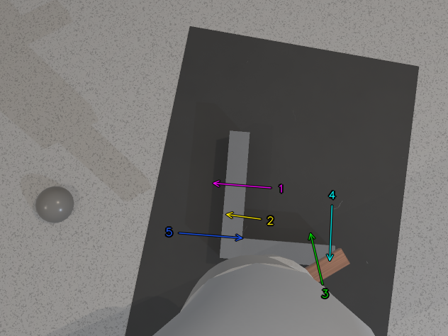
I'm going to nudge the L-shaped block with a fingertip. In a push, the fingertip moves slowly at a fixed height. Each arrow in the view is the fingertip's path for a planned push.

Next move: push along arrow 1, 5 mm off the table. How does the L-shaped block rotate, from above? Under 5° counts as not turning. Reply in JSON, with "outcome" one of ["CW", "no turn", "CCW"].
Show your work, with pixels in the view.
The push goes from [270, 187] to [213, 183].
In the view, it goes mostly left.
The center of mass is at [255, 218].
The push's line passes above the center of mass.
Pushing left, above the center of mass, turns it counterclockwise.
Answer: {"outcome": "CCW"}
